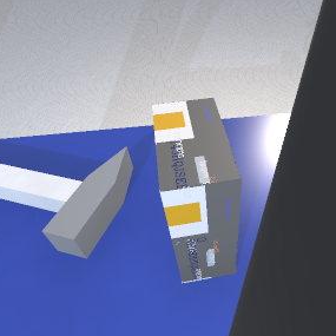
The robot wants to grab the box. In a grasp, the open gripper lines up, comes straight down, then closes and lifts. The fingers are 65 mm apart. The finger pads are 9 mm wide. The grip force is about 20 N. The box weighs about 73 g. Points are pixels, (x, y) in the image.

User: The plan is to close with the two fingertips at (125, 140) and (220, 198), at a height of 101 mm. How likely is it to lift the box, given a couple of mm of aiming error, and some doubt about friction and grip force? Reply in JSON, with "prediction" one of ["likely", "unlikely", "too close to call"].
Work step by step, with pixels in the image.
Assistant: Way in: clear.
Between the pads: nothing. They close 3 mm short of it.
Answer: {"prediction": "unlikely"}
